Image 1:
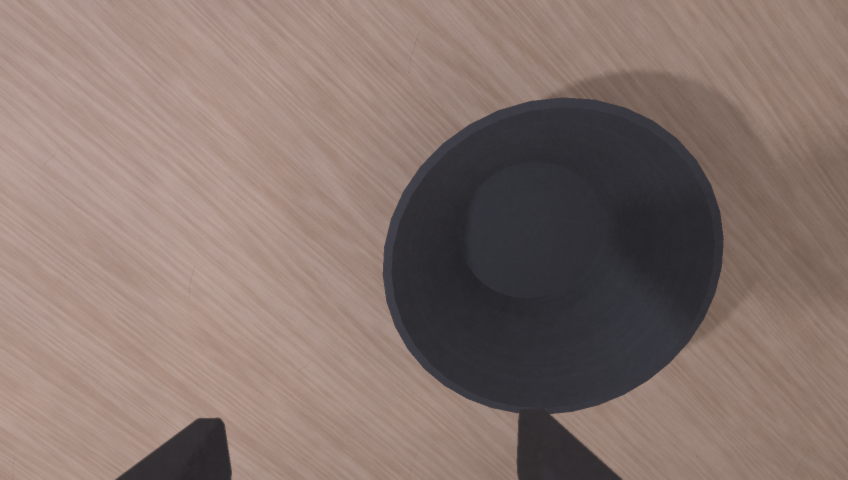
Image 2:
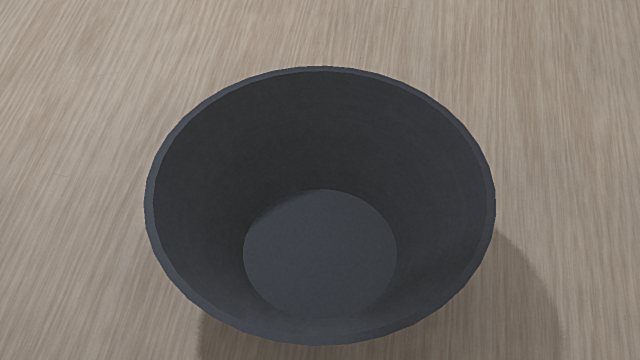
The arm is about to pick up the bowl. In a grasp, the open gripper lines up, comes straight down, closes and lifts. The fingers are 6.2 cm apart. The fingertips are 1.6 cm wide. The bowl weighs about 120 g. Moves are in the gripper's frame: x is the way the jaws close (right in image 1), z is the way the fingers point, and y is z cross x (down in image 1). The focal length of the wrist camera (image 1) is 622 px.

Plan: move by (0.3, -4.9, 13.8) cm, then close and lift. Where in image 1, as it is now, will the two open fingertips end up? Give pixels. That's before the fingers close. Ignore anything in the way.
(317, 117) and (473, 114)

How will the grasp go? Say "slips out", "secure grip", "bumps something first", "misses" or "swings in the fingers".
bumps something first
